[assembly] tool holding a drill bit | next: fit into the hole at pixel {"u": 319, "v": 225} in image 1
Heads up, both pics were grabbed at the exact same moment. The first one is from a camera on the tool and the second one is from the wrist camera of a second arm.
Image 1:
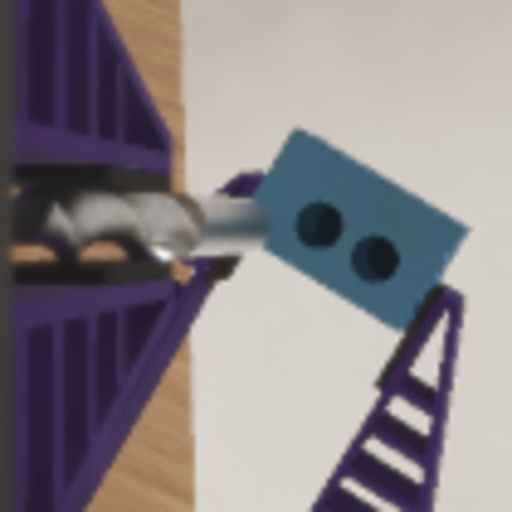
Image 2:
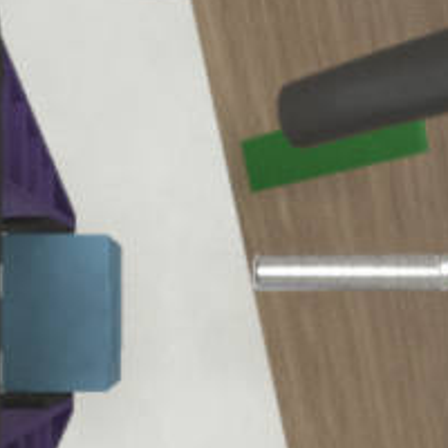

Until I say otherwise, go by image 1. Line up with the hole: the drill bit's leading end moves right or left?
Right
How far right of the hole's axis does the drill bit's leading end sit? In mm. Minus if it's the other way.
-5.5
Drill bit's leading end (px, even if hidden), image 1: [245, 225]
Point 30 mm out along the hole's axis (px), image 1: [283, 225]
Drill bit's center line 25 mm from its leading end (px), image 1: [199, 225]
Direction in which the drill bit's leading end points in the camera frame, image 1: [0.13, 0.01, 0.99]
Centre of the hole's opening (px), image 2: [115, 294]
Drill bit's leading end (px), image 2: [253, 271]
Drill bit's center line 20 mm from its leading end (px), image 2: [351, 272]
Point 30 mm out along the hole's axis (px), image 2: [255, 294]
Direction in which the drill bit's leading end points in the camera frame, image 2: [-1.00, -0.01, 0.05]
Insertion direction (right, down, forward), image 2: [-1.00, -0.01, 0.05]
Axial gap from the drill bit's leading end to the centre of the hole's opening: 29.4 mm
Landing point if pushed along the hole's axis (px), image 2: [113, 271]
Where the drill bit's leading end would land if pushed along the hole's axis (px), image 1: [285, 225]
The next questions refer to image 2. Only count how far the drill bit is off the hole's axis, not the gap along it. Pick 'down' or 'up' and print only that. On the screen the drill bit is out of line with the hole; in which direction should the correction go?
down
